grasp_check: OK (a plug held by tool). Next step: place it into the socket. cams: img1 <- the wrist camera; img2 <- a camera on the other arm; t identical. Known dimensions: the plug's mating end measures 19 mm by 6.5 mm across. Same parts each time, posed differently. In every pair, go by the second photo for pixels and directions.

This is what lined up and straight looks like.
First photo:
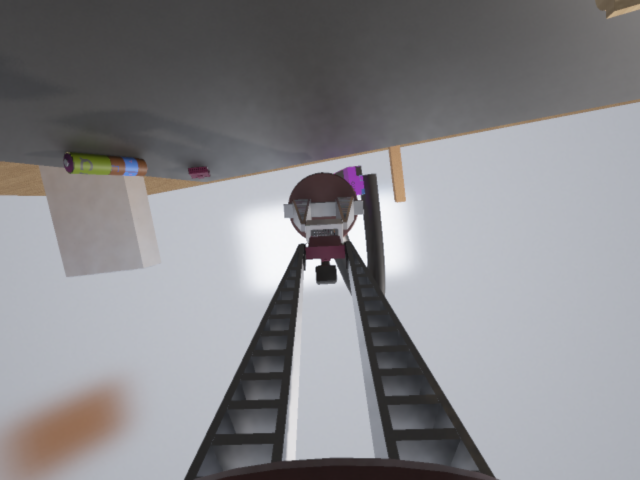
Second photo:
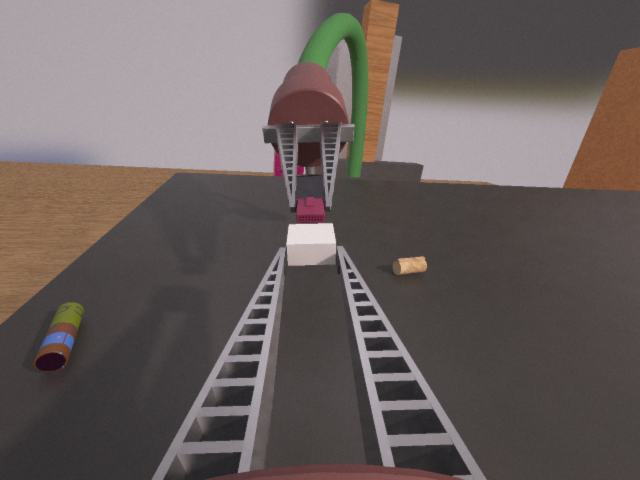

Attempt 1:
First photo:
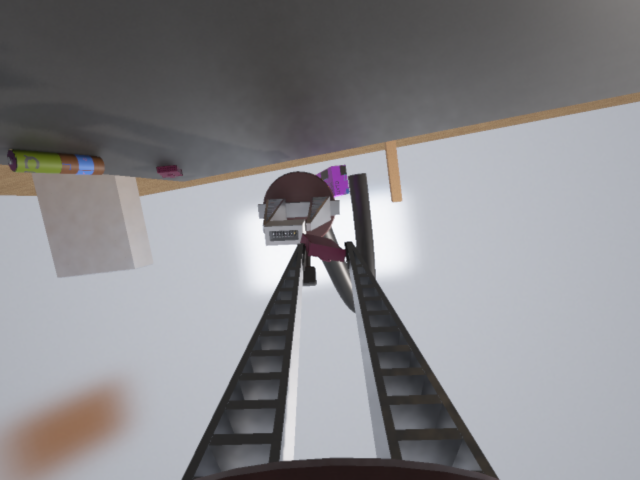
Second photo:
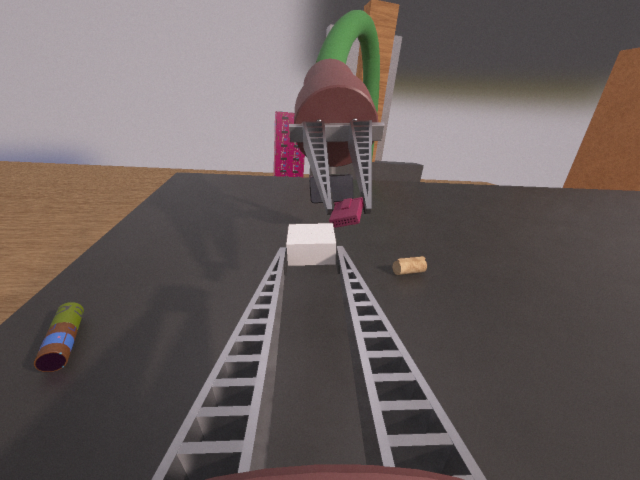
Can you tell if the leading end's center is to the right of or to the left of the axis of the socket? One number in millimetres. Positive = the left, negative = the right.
-21

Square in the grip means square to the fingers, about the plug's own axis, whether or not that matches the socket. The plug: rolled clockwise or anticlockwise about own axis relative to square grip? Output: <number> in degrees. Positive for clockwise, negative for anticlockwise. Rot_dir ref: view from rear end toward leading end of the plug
17

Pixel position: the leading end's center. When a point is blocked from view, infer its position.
[343, 221]

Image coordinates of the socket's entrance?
[311, 233]

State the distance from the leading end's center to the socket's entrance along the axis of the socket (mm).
11 mm

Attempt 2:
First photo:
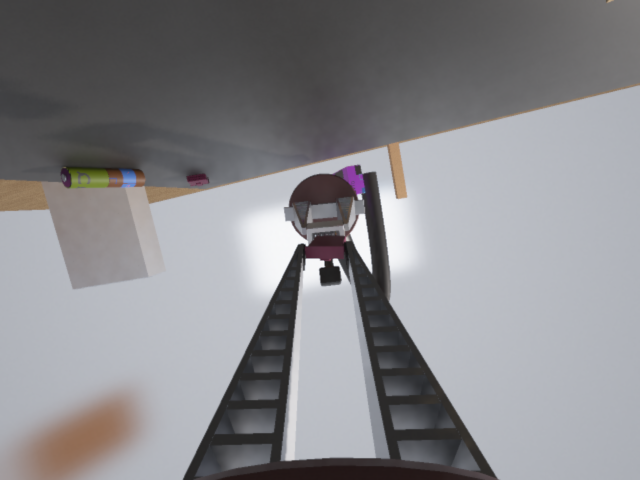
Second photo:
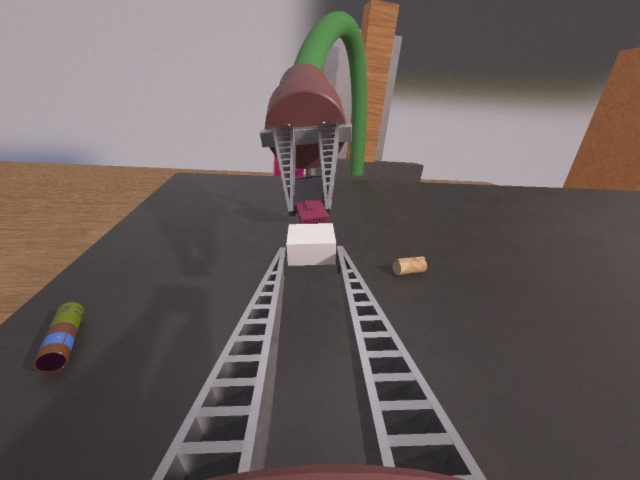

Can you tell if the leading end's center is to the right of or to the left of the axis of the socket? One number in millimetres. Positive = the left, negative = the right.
-3

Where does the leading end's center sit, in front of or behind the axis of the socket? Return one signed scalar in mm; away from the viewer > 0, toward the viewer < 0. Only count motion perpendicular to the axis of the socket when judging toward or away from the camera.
1

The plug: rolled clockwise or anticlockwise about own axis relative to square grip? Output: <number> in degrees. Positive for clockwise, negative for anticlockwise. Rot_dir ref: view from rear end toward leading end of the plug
0

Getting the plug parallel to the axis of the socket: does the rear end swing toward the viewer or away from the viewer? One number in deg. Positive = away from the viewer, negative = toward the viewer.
0

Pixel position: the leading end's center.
[315, 221]

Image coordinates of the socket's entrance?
[311, 233]

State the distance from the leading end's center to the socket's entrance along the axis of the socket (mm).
19 mm
